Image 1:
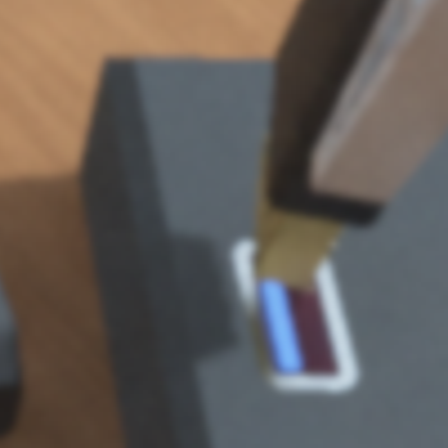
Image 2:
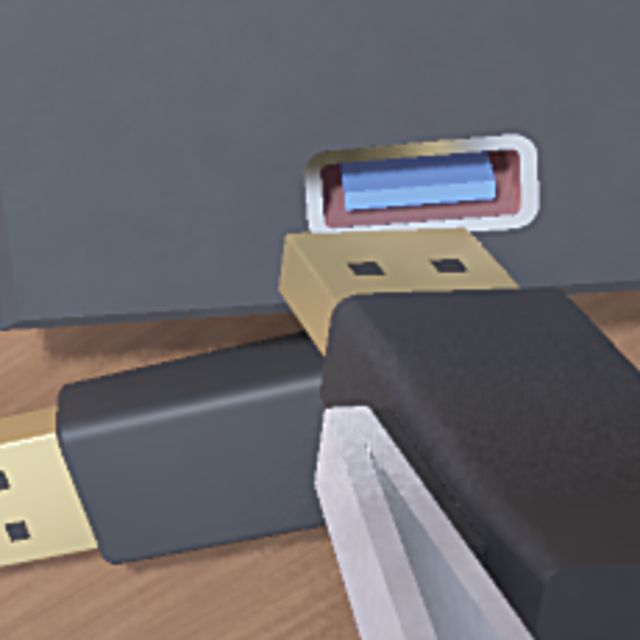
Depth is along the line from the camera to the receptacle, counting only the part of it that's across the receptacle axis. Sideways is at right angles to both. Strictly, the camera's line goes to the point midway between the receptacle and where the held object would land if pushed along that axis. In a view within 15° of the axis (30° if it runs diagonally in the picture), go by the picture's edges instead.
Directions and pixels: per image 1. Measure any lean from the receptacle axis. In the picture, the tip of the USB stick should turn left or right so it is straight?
right
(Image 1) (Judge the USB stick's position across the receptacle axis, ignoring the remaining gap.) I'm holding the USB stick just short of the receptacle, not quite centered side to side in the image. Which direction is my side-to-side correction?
Rightward.
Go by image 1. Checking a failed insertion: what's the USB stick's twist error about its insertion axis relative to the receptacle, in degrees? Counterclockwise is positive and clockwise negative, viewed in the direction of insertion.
-11°
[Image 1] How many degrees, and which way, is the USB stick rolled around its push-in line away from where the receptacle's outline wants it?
11° clockwise.
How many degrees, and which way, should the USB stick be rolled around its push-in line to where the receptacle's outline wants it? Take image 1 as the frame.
11° counterclockwise.
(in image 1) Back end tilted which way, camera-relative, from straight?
Toward the camera.
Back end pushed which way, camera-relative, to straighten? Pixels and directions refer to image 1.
Away from the camera.
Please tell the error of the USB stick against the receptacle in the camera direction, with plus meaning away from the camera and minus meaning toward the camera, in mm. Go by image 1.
+2.9 mm
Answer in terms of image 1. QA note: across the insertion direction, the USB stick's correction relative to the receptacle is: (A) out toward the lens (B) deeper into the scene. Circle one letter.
A
